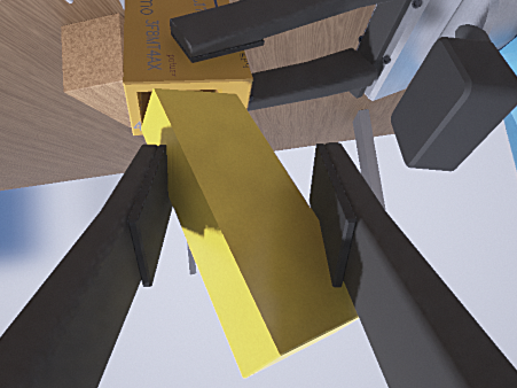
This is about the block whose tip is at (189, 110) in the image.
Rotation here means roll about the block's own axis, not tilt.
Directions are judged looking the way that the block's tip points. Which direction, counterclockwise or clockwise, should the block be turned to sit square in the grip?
Counterclockwise
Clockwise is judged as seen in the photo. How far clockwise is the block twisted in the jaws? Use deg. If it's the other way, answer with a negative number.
27
